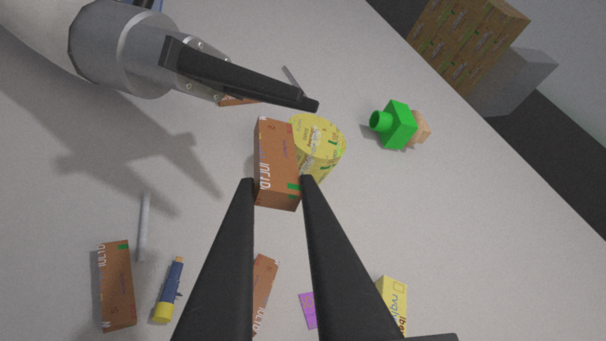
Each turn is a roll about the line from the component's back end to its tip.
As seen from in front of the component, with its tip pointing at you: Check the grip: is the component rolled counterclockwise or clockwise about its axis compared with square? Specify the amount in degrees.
counterclockwise, 20 degrees
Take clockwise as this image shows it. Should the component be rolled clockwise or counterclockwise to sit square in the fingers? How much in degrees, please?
counterclockwise, 20 degrees
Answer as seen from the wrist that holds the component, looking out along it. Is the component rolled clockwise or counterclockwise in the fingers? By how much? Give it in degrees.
clockwise, 20 degrees
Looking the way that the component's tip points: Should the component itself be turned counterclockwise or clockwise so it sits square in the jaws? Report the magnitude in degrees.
counterclockwise, 20 degrees
